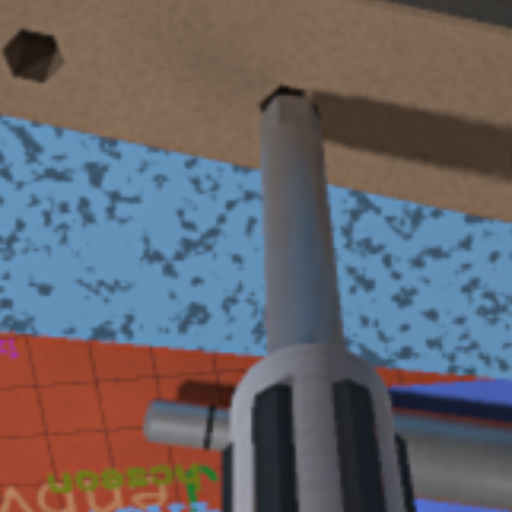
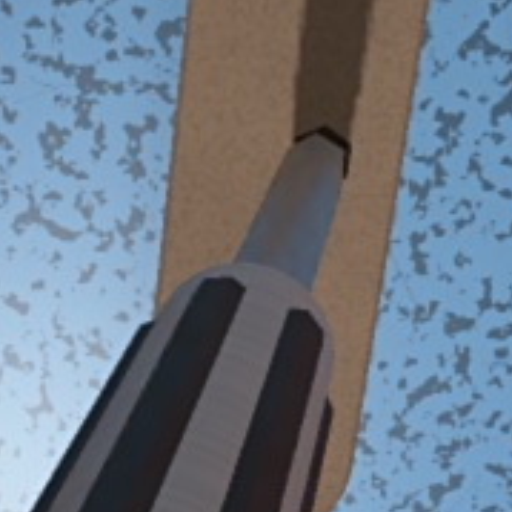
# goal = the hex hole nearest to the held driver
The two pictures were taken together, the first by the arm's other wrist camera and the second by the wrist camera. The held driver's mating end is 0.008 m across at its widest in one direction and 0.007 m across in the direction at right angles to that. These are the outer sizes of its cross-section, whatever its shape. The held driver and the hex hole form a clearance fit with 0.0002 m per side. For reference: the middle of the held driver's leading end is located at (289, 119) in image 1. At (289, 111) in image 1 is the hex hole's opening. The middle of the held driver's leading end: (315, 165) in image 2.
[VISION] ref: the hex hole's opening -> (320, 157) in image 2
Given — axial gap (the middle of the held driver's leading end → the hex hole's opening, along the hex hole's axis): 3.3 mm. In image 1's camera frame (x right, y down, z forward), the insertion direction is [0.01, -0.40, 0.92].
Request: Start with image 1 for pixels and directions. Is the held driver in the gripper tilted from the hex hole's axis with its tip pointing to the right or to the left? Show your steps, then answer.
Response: Tip at (289, 119)
50 mm back along its center line: (303, 306)
If it were straight, that would be at (265, 354)
The difference has a component of 32.8 px to the right
At about 9.34 px/mm, that's 32.8 / 9.34 = 3.5 mm
Its tail end leans asin(3.5 / 50) = 4° that way, so its tip points to the left
=> Left
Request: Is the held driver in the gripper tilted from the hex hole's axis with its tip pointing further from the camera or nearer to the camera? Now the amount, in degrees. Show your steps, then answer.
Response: If it were straight, the held driver would be seen about 30° from end-on
It's seen about 23° from end-on
Its tail end leans 30 - 23 = 7° nearer to the camera, so its tip points further from the camera
=> Further, 7°
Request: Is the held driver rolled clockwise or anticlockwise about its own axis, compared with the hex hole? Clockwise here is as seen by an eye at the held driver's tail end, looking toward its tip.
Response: Anticlockwise
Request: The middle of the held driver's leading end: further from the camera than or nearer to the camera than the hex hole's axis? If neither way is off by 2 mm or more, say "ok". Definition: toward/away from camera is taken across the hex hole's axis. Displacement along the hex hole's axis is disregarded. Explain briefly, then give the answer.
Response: Image 1: tip at (289, 119), hex hole at (289, 111)
Image 2: tip at (315, 165), hex hole at (320, 157)
Let g be the gap along the axis, d the offset away from image 1's camera, and s the offset to the right in image 1
s ≈ 0.1 mm
In image 1 it looks 1.0 mm out along the axis: 0.5 g + 0.87 d = 1.0
In image 2 it looks -0.7 mm across the axis (right is positive): 0.99 d + 0.15 s = -0.7
Solving: g = 3.3 mm, d = -0.7 mm
=> ok
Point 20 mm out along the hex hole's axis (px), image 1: (281, 192)
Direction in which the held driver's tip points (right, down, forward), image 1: [-0.07, -0.28, 0.96]
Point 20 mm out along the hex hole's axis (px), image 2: (328, 208)
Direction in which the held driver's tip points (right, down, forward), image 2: [0.12, -0.34, 0.93]
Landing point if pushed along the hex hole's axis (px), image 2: (314, 157)
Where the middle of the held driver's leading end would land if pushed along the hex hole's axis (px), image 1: (291, 106)
